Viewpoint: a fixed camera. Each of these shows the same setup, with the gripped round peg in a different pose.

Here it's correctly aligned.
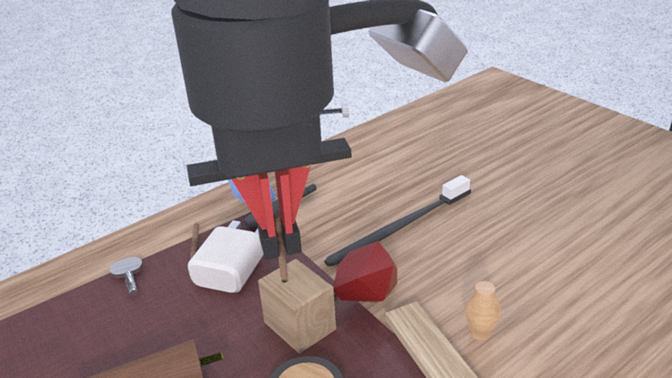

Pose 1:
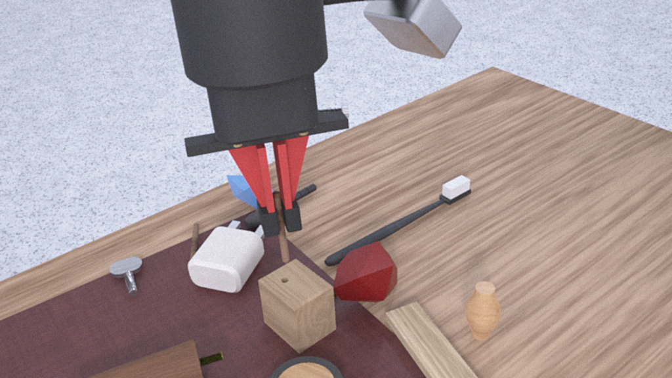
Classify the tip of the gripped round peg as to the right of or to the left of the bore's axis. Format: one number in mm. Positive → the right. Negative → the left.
2.2
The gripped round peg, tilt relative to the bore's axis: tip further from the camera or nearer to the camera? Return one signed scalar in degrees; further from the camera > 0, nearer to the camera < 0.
-6
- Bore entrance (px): (284, 280)
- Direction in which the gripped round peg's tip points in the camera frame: [0.09, 0.88, 0.46]

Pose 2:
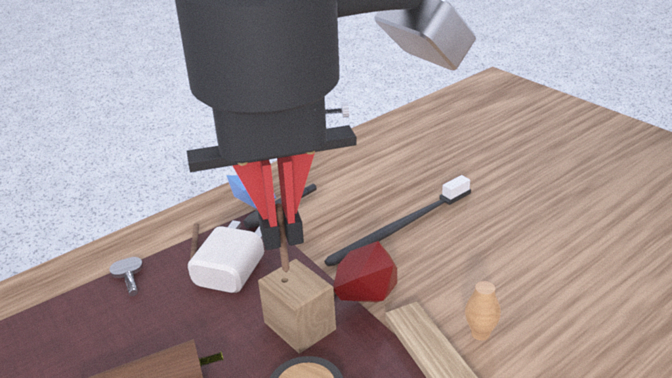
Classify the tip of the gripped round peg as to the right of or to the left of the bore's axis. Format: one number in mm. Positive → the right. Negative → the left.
1.5
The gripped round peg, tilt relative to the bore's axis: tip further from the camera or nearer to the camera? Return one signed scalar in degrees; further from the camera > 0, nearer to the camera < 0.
0
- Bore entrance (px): (284, 280)
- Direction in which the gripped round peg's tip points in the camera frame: [0.05, 0.83, 0.56]

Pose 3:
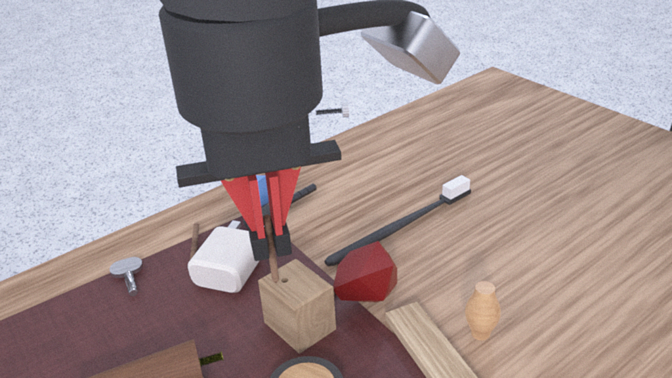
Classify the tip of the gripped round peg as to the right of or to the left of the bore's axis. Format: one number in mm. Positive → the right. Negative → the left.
-5.2
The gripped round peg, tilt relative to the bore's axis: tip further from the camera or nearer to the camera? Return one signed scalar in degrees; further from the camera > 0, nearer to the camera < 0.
-2
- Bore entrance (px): (284, 280)
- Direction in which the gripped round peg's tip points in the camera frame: [0.07, 0.85, 0.52]

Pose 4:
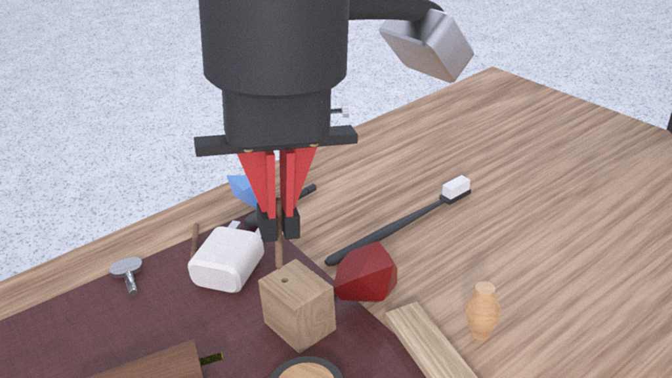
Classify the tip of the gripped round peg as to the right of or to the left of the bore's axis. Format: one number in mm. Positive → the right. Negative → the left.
-2.4
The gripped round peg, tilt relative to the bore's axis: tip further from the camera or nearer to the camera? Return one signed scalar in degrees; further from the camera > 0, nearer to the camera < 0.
-5
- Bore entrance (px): (284, 280)
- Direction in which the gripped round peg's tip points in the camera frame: [-0.03, 0.88, 0.47]

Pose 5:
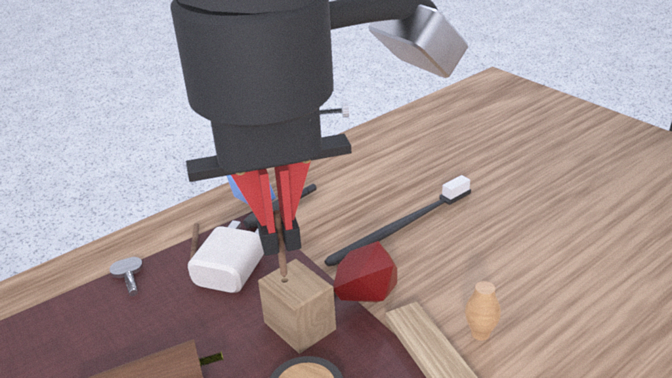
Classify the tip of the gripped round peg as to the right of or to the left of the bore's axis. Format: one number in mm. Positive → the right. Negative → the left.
0.1
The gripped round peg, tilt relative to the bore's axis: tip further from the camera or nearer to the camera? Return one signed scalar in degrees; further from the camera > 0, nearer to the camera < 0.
0
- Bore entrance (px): (284, 280)
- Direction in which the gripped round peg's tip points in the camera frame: [0.05, 0.83, 0.56]

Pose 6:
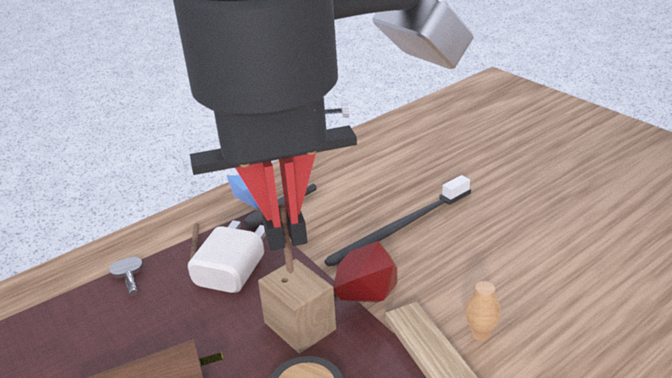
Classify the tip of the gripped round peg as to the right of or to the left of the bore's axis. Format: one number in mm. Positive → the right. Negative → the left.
4.0
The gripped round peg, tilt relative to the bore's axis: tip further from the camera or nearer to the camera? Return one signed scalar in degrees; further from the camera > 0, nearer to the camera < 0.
-1
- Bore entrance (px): (284, 280)
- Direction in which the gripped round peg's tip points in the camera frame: [0.07, 0.84, 0.54]
